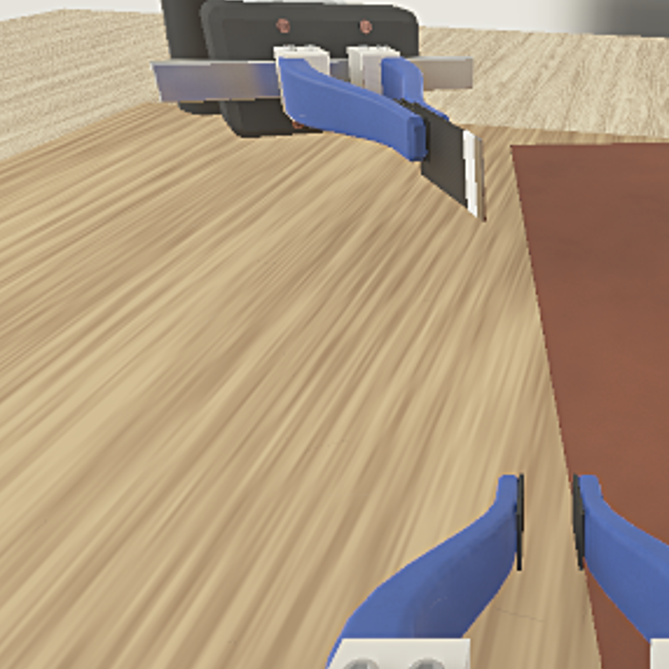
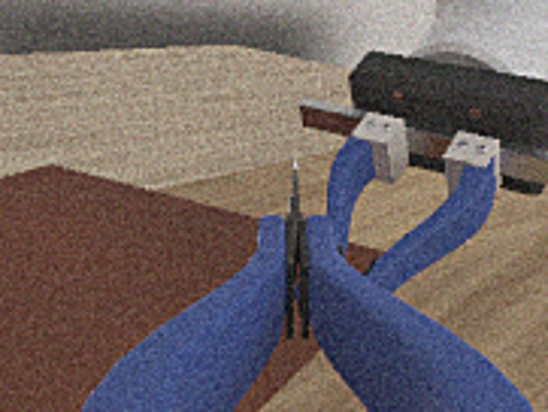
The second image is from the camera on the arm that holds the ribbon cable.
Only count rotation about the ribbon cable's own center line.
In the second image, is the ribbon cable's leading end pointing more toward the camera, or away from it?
away
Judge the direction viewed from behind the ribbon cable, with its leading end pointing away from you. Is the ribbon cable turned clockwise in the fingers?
yes
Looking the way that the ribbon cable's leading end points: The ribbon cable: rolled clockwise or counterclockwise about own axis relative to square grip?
clockwise
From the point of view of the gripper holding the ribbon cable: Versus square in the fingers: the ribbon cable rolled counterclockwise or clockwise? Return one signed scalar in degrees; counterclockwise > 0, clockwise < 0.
-5
